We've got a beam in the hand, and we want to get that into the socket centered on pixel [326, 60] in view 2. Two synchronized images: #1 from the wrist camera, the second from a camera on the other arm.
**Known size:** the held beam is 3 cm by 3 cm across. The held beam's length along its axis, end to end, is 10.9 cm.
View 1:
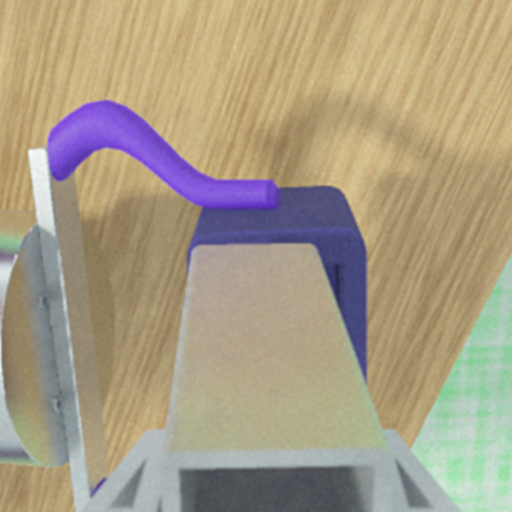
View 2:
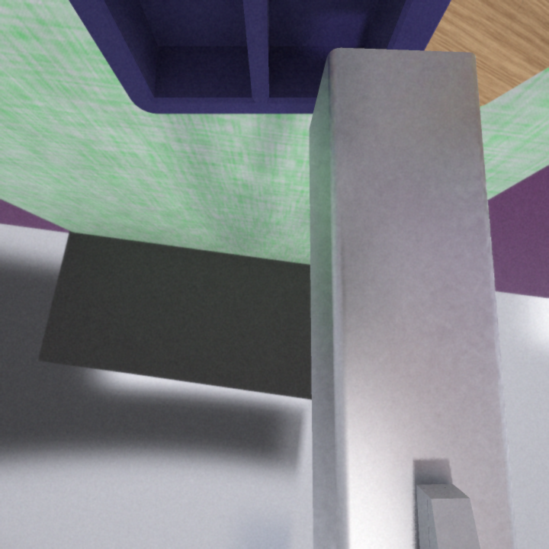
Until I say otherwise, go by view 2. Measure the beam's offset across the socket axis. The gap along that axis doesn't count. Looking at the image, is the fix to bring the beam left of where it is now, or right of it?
The fix is to bring it left.

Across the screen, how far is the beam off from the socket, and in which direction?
12.4 mm to the right

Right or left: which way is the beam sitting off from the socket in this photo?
right

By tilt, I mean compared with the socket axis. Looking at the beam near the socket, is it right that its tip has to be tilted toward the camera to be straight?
No

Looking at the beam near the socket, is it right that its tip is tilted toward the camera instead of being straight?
Yes

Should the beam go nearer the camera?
No

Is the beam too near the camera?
Yes

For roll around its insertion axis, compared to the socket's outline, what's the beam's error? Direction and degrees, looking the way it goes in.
Clockwise 2°

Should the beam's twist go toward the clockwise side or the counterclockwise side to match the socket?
counterclockwise
